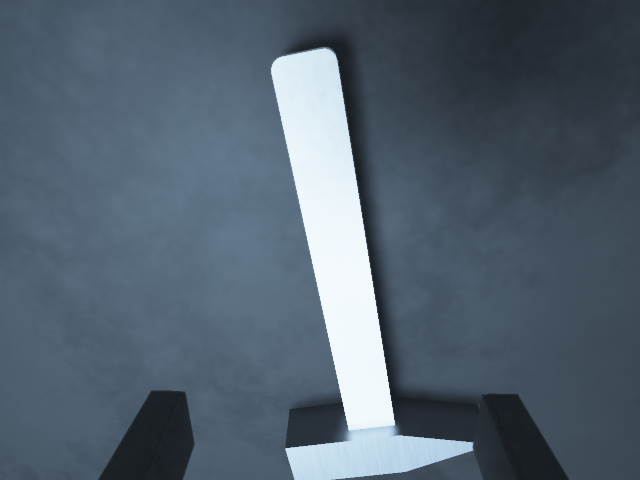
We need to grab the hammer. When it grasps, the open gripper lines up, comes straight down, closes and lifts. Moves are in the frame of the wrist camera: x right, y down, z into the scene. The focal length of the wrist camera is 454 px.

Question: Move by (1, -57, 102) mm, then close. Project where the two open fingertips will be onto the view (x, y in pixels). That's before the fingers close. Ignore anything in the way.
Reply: (261, 186) and (393, 185)

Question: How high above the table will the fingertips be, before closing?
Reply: 7 mm

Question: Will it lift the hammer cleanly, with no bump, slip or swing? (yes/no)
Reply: no

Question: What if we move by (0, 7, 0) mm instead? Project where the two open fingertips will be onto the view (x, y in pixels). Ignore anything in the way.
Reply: (190, 456) and (476, 460)

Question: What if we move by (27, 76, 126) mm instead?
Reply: (323, 474) and (441, 476)

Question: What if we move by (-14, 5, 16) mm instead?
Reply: (146, 414) and (388, 417)

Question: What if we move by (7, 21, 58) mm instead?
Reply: (263, 413) and (435, 415)

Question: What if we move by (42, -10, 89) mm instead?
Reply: (363, 302) and (505, 302)
